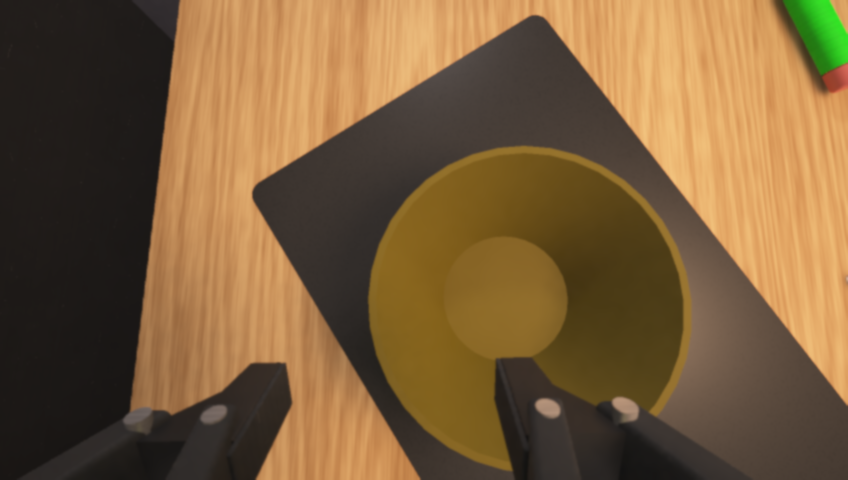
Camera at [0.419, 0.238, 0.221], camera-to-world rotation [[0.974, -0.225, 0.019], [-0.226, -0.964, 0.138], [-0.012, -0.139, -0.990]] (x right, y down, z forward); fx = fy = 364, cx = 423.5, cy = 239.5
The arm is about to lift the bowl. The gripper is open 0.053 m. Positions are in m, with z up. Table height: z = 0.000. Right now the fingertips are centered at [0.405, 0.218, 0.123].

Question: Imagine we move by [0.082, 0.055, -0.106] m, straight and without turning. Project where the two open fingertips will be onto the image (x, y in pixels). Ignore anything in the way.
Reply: [483, 204] and [576, 202]

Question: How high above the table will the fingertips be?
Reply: 0.018 m

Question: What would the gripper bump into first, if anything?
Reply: The bowl

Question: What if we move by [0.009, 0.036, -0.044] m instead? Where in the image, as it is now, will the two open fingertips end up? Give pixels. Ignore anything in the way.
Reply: [338, 255] and [473, 252]

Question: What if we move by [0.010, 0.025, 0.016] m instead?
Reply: [288, 277] and [524, 271]
